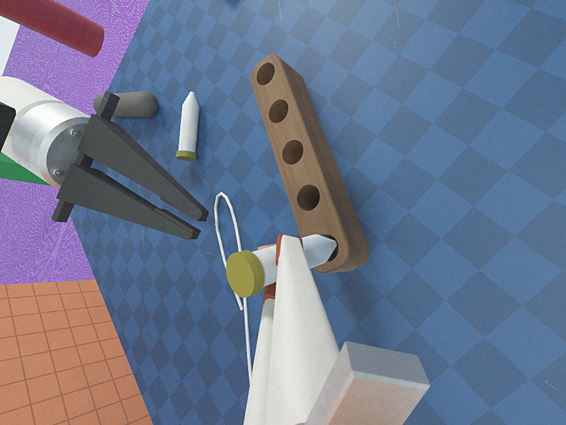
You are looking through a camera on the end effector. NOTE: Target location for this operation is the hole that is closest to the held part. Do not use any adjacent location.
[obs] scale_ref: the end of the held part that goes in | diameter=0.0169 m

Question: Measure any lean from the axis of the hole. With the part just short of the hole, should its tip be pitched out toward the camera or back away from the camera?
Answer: Back away from the camera
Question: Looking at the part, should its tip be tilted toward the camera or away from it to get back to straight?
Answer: away
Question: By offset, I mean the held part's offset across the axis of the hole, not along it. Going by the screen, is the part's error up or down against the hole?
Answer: The error is up on the screen.
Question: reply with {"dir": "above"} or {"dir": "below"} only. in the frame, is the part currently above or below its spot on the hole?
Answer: {"dir": "above"}
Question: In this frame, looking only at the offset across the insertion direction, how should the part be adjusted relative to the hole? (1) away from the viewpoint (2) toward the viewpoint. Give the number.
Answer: 1
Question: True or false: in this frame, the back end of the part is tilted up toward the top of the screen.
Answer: False
